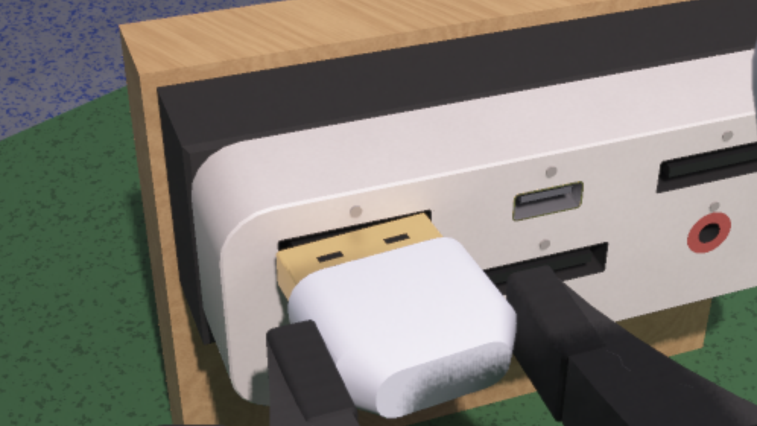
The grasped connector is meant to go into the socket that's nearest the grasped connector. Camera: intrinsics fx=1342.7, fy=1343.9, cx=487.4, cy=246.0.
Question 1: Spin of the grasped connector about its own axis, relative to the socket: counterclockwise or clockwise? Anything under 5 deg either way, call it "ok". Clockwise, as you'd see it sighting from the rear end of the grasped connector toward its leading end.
ok
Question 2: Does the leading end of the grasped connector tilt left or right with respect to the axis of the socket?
left
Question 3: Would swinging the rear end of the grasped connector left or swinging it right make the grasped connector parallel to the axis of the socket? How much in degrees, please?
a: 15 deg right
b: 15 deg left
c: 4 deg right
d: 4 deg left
d
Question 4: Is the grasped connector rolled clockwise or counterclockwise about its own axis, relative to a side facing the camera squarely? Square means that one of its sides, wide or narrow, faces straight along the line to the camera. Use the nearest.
clockwise
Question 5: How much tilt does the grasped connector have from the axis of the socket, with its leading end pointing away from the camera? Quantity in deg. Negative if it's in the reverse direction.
-2
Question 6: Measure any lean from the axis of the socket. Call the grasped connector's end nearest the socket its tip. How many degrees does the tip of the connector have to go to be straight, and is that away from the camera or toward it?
2°, away from the camera
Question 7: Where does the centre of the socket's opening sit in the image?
[356, 241]
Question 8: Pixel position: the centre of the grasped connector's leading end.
[352, 247]
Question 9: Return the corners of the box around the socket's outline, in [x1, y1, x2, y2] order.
[277, 208, 431, 275]
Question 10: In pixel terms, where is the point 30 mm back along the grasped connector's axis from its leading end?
[432, 361]
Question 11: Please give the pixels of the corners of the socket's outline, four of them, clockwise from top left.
[277, 240], [431, 208], [430, 242], [279, 275]
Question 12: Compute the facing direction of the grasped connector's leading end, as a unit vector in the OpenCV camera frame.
[-0.46, -0.56, 0.69]
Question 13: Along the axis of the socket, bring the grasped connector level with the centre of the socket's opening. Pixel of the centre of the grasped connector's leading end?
[349, 243]
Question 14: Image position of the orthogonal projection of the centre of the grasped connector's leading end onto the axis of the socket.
[358, 246]
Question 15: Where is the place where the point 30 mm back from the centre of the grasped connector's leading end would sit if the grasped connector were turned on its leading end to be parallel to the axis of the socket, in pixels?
[416, 365]
